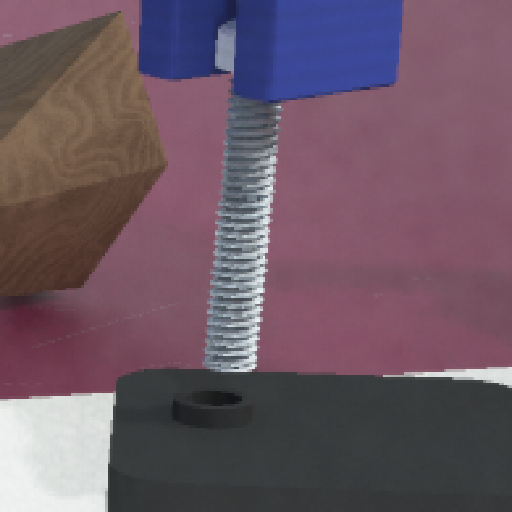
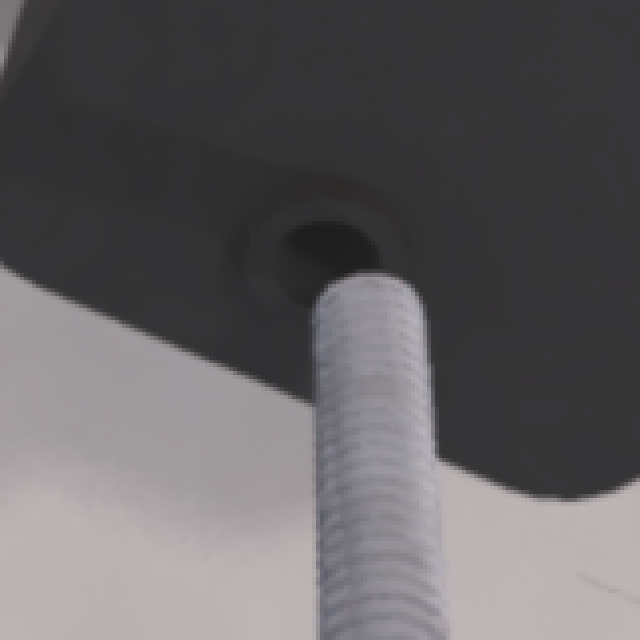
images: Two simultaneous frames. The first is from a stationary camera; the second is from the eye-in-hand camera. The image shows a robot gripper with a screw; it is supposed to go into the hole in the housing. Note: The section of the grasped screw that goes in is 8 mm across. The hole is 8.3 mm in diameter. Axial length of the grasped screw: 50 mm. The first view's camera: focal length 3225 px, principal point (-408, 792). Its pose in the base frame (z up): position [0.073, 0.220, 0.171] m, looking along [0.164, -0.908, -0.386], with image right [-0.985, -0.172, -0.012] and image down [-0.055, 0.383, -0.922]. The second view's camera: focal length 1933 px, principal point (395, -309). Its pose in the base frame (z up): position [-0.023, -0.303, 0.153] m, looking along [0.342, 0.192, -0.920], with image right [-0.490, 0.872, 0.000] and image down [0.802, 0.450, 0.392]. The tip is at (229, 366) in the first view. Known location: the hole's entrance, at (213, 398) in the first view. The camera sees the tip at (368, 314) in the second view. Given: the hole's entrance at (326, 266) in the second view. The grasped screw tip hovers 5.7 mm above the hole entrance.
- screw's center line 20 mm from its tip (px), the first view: (242, 234)
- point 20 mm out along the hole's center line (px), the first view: (222, 266)
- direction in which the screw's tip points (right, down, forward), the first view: [-0.01, 0.91, 0.42]
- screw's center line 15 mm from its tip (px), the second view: (376, 472)
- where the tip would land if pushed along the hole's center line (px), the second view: (369, 262)
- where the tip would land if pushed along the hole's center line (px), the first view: (226, 403)
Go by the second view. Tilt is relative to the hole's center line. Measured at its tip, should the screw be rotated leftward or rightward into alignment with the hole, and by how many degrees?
Rightward, 3°
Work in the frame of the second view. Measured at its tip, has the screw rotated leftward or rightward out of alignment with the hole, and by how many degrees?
Leftward, 3°
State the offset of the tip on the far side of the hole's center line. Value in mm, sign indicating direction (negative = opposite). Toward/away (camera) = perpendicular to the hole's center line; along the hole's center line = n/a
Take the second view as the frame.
-1
